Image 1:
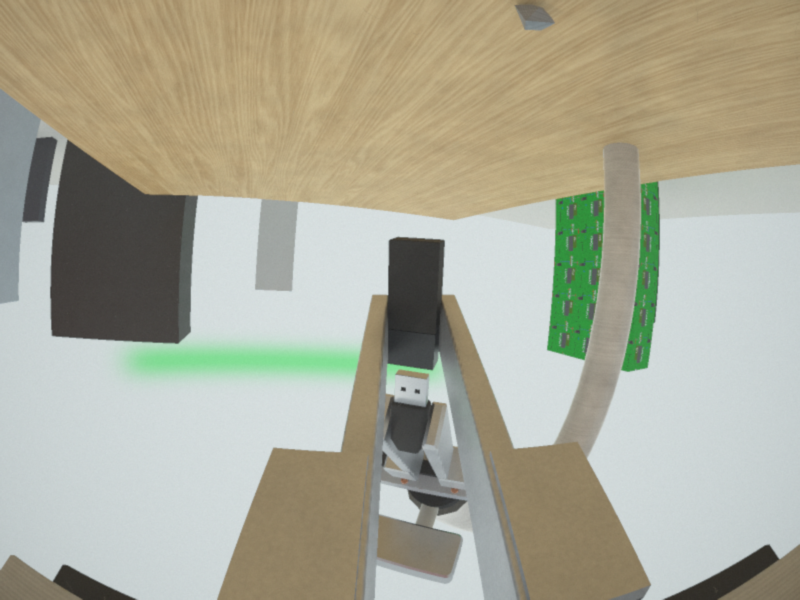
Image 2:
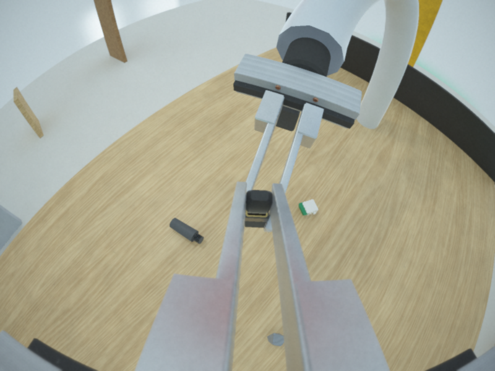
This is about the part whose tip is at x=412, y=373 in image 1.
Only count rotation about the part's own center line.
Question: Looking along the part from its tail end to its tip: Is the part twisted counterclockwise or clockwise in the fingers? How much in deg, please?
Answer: 0°
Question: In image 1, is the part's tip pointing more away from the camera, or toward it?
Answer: toward
